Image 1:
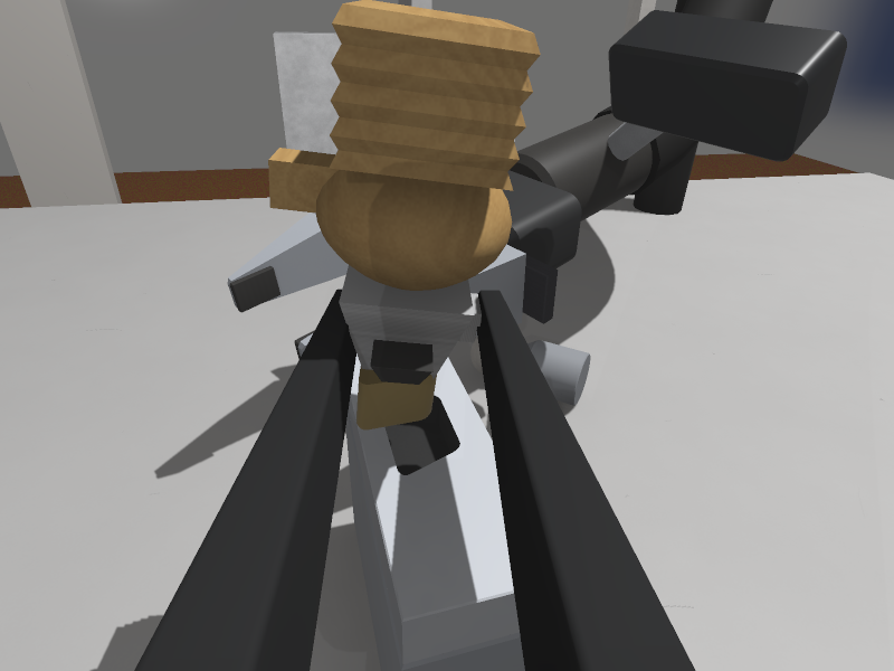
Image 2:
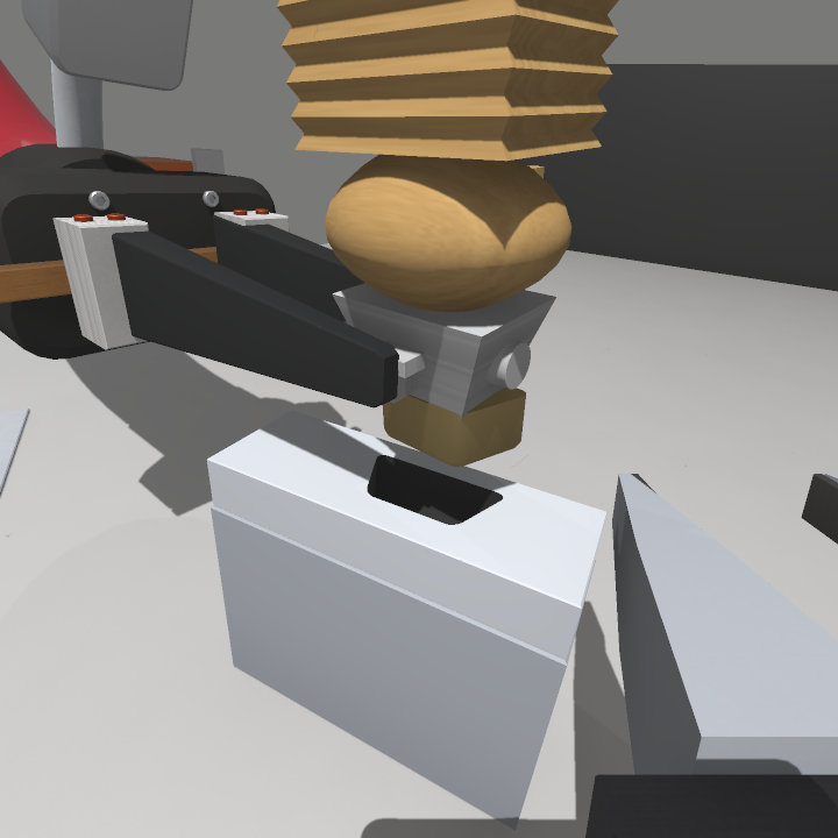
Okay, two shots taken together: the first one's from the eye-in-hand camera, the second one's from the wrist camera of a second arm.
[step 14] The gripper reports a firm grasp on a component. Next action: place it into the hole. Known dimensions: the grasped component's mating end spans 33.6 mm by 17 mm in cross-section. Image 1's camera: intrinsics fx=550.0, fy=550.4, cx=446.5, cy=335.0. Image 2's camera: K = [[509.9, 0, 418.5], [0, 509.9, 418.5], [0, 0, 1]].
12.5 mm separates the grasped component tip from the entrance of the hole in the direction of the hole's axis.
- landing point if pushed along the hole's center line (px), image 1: (397, 427)
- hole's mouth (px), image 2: (425, 490)
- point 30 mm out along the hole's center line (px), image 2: (436, 371)

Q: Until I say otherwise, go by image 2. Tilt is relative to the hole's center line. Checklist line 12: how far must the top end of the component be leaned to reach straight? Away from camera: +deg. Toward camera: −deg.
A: 4°

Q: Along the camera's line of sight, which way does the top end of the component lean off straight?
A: Toward the camera
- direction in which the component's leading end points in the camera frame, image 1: [-0.13, 0.84, 0.52]
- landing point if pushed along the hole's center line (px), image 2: (436, 479)
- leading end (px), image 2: (441, 434)
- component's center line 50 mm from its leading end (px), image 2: (443, 202)
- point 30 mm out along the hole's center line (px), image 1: (418, 324)
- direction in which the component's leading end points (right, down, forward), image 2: [0.02, 0.85, 0.52]

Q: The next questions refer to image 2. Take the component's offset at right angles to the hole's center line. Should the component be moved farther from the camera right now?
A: No

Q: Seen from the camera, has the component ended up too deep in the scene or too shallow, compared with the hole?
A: Too deep
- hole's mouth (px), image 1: (418, 424)

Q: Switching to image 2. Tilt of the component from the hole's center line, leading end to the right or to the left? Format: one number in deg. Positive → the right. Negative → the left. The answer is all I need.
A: +5

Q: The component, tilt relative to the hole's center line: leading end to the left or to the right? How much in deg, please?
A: right, 5°
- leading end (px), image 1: (396, 388)
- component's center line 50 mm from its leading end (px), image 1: (417, 190)

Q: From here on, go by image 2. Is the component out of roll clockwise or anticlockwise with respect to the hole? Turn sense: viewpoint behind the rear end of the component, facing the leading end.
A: clockwise

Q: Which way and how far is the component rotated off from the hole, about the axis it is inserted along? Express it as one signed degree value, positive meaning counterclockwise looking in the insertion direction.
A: -14°

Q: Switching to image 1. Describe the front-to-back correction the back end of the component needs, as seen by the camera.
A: Leaning away from the camera
